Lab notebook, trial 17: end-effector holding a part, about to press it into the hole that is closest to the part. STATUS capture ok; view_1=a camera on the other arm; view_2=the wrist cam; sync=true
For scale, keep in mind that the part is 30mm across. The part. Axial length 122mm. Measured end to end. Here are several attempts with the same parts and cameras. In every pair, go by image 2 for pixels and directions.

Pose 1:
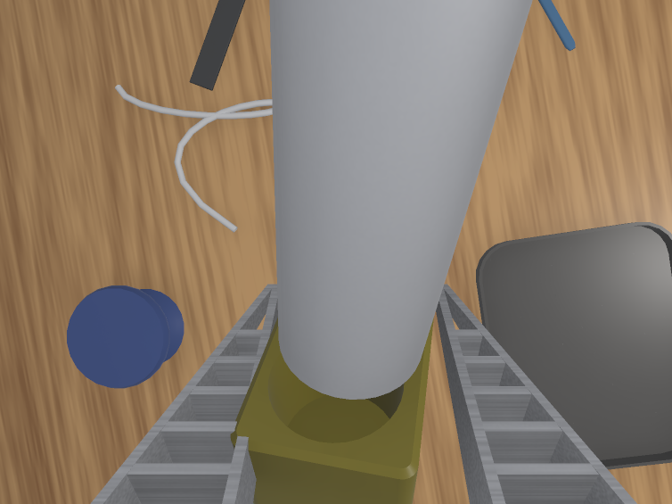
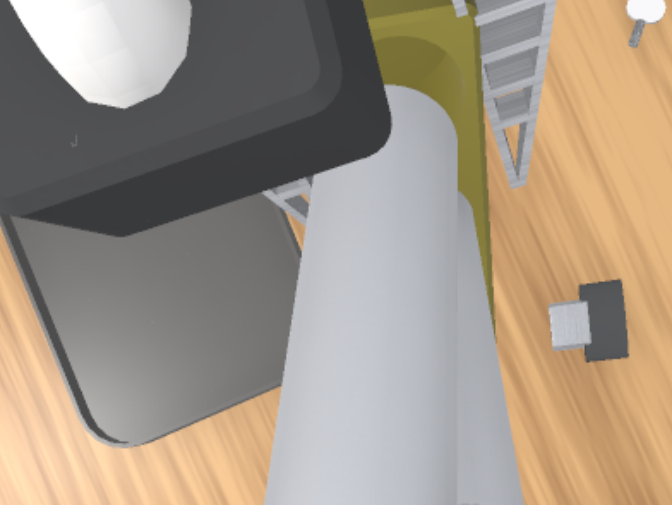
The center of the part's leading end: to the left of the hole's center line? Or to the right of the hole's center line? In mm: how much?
left, 3.1 mm

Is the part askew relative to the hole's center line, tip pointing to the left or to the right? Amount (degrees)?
right, 6°
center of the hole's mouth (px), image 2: [397, 101]
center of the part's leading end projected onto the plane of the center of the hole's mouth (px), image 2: [384, 113]

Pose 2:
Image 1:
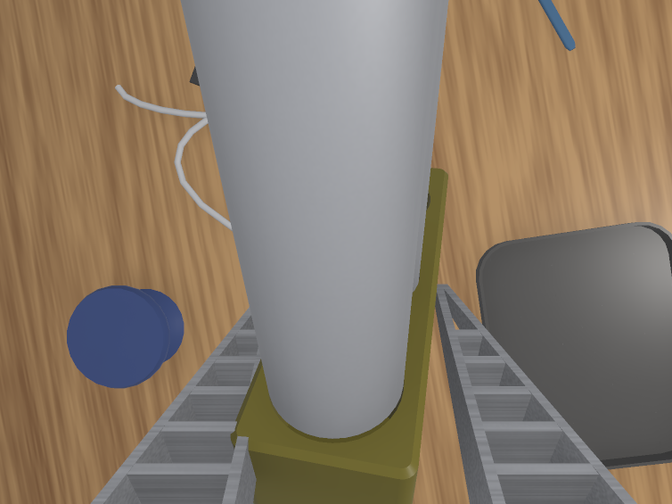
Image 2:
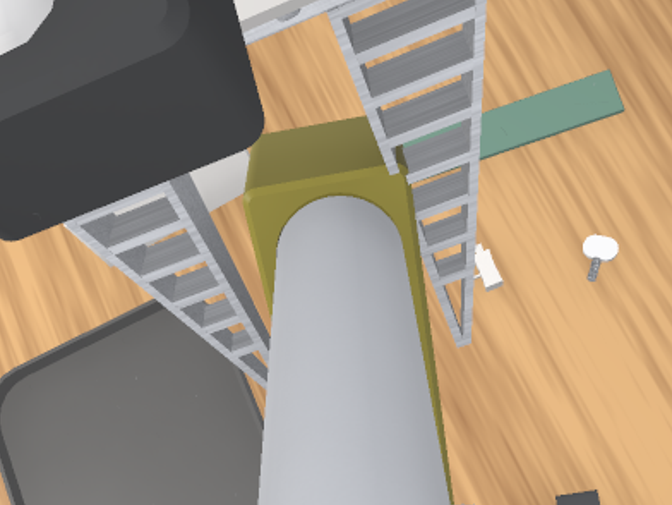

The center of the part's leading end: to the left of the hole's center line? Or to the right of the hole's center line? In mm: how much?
0.0 mm

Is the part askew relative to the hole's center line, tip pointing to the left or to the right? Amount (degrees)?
0°
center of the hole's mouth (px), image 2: [340, 254]
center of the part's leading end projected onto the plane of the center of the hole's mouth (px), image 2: [340, 254]

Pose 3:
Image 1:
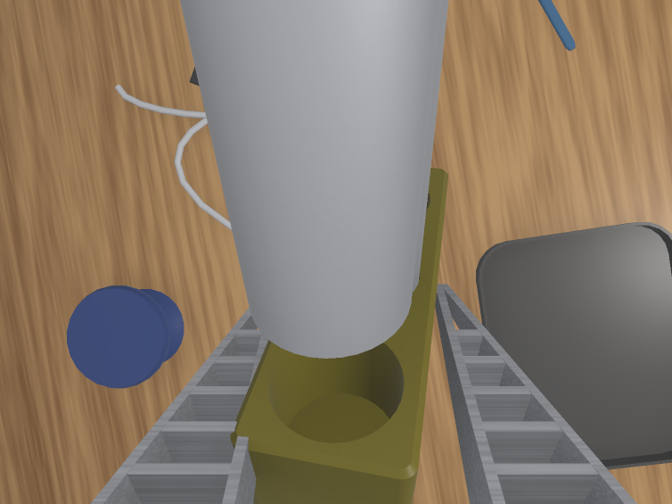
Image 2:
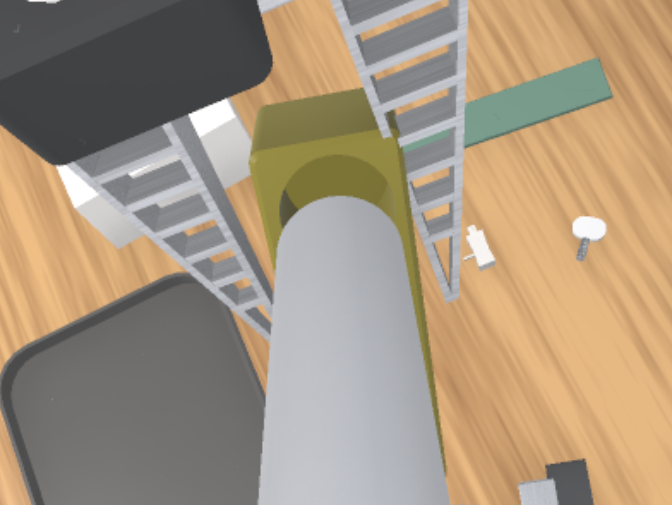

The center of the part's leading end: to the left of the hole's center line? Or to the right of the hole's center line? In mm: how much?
0.0 mm

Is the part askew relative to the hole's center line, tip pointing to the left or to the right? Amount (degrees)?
0°
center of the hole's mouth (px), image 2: [337, 212]
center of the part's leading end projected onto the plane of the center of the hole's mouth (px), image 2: [337, 212]

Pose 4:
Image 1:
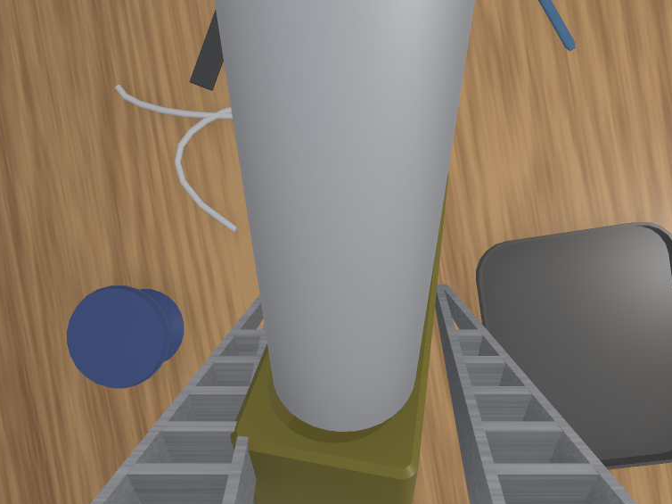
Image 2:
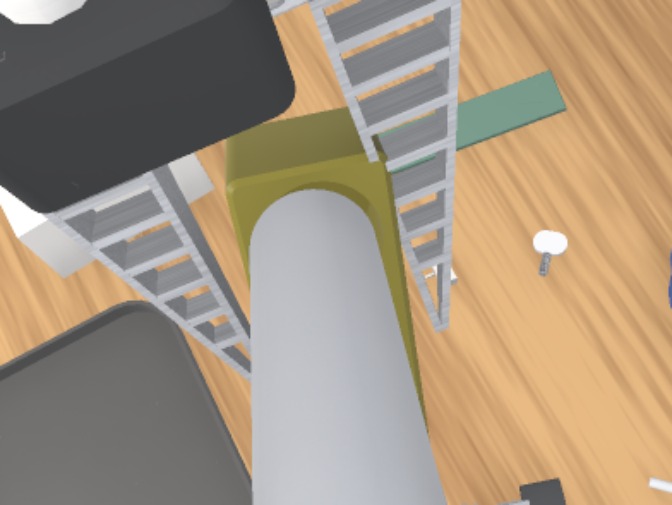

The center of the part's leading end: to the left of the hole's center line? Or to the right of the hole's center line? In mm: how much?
left, 2.4 mm

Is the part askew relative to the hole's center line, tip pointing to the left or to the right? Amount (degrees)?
right, 1°
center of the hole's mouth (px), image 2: [322, 242]
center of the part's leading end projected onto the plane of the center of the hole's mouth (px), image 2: [311, 238]

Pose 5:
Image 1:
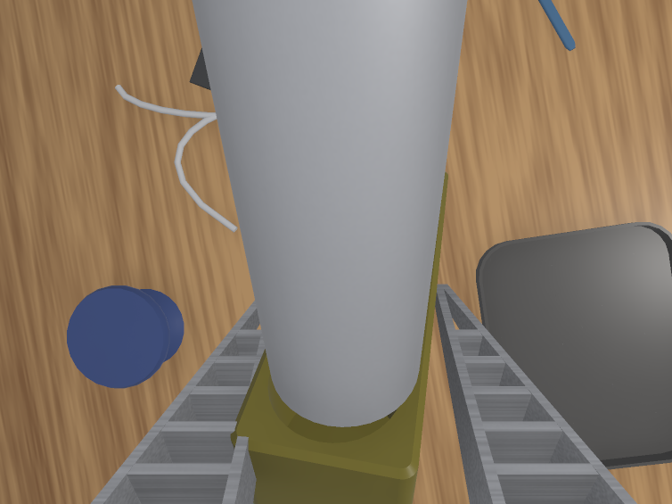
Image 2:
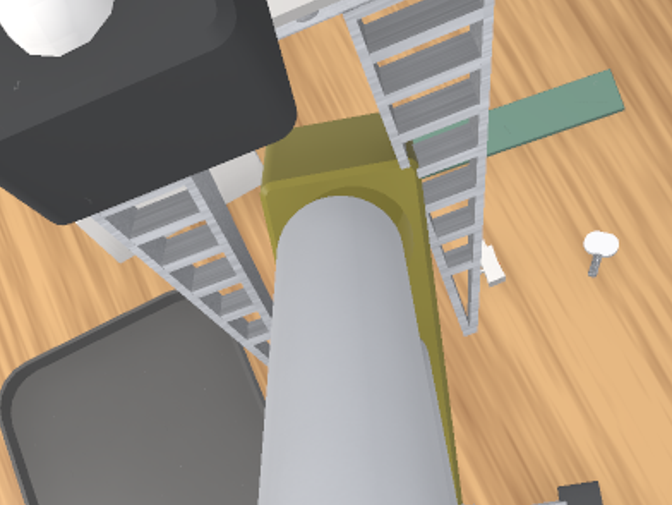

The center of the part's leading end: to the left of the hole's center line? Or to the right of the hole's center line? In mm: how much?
left, 3.2 mm

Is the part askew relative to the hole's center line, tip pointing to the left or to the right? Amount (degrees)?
0°
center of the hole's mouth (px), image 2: [352, 245]
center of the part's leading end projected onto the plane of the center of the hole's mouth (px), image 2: [339, 236]

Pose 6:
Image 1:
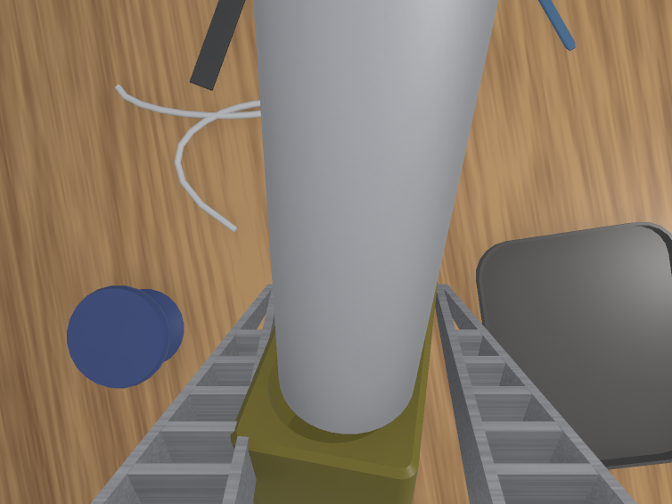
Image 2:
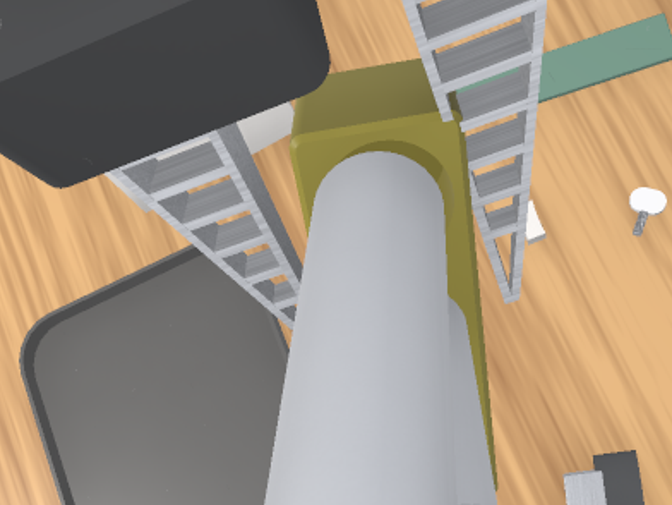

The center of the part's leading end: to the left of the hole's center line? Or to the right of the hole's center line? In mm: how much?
left, 2.3 mm

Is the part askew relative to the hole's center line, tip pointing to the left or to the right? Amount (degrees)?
right, 3°
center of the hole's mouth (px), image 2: [388, 205]
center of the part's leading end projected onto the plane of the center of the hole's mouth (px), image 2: [378, 209]
